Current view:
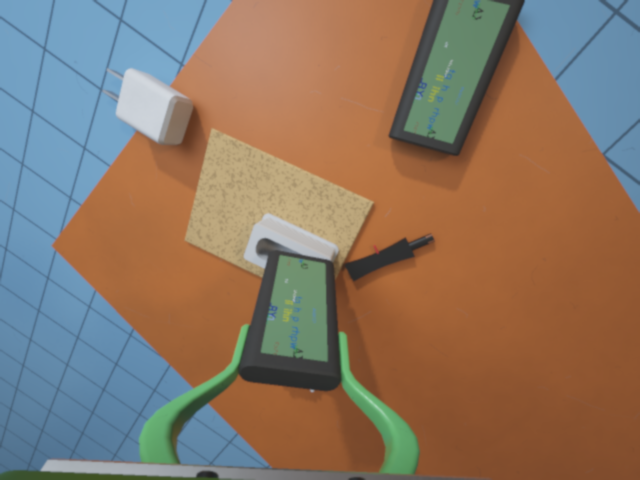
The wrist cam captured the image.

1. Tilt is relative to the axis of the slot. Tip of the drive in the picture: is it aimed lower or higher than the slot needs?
higher
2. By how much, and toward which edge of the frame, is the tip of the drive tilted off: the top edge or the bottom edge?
16.3° toward the top edge
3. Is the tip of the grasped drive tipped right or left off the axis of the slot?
Left
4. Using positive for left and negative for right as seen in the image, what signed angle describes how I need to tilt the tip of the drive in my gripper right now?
-10.4°
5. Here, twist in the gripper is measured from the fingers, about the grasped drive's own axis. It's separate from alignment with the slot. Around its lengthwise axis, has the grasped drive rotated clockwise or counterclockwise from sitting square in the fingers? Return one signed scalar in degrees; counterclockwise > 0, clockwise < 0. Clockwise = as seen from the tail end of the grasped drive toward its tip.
-5.9
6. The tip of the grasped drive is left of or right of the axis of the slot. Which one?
Right
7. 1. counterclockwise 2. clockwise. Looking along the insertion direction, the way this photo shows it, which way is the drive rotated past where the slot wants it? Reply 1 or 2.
1
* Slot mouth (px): (286, 258)
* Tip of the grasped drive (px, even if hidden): (301, 262)
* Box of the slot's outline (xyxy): [255, 237, 317, 279]
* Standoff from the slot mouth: 5.5 mm
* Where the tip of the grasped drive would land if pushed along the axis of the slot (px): (303, 259)
